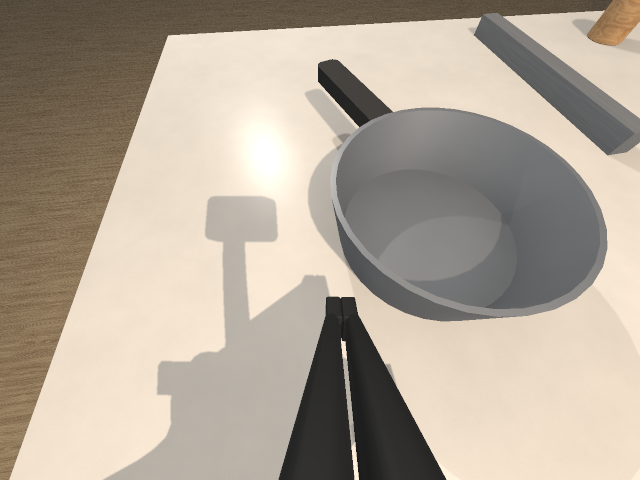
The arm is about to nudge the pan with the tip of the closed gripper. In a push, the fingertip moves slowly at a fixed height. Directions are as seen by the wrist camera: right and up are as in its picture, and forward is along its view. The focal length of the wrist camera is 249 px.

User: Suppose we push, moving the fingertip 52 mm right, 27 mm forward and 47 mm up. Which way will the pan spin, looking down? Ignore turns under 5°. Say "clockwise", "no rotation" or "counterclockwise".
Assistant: no rotation
